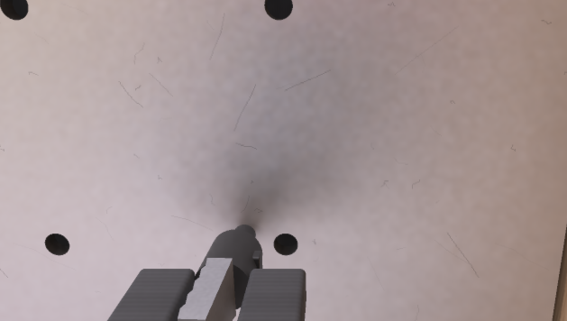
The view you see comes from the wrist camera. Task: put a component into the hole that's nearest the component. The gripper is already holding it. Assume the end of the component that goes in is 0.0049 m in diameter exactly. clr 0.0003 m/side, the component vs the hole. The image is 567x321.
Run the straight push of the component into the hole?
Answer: No. Tilt the component's tail end 2° to the right, pivoting on its tip. Move the component 0.0093 m to the right and 0.0009 m away from the viewer. Then push it straight in.

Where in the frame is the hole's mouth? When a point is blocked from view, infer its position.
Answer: (285, 244)

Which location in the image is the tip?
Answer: (245, 234)

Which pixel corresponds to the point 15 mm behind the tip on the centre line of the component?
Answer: (229, 270)

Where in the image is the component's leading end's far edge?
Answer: (242, 243)

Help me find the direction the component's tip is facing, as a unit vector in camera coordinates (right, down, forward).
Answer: [0.04, -0.32, 0.95]

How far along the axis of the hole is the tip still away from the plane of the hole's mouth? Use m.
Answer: 0.0013 m

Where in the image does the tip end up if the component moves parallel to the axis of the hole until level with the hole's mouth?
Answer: (246, 231)

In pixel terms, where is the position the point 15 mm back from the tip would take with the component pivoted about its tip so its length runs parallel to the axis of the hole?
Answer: (232, 269)
